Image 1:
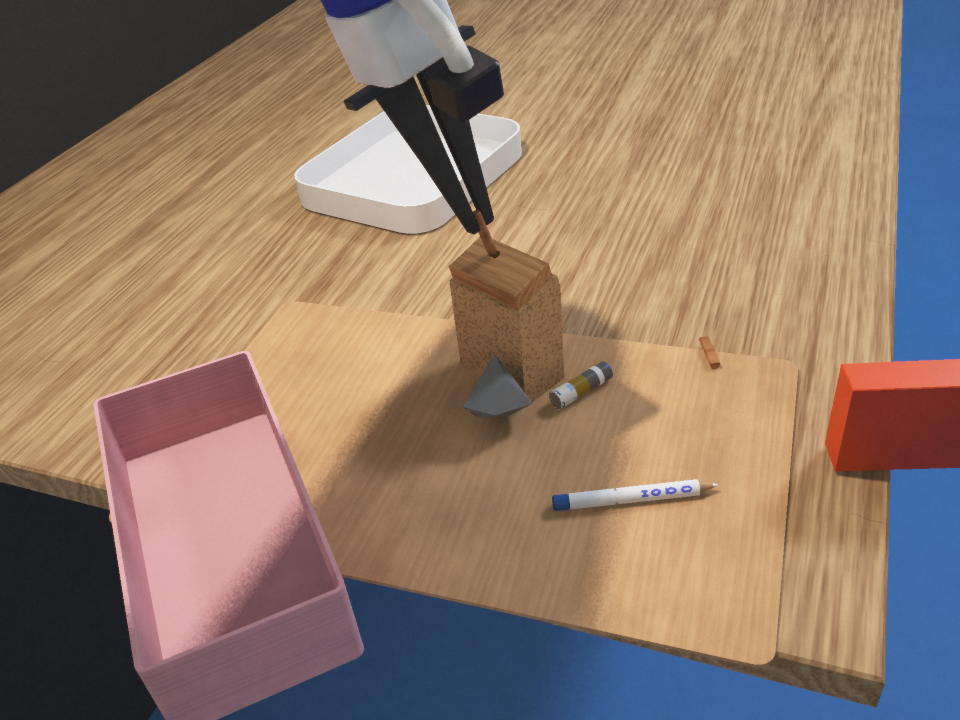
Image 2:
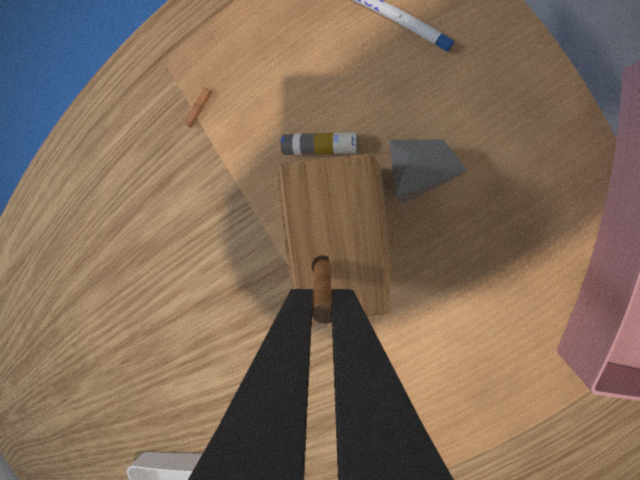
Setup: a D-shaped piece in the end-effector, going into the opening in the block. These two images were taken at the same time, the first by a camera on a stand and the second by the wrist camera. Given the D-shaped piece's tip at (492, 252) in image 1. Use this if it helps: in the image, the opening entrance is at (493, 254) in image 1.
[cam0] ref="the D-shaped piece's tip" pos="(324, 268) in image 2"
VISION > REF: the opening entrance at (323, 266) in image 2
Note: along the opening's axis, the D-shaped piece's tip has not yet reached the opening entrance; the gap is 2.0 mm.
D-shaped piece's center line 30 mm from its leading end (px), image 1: (476, 215)
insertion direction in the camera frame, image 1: [0.26, 0.63, 0.73]
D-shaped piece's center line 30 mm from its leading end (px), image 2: (324, 309)
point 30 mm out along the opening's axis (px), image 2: (326, 285)
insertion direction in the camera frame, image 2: [-0.04, -0.11, 0.99]
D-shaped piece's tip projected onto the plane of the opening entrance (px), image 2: (323, 267)
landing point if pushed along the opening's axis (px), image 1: (492, 254)
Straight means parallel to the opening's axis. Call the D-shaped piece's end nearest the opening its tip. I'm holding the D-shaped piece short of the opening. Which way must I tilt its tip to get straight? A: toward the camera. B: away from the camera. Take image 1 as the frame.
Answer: B
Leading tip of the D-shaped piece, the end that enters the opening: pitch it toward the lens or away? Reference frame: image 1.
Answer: Away
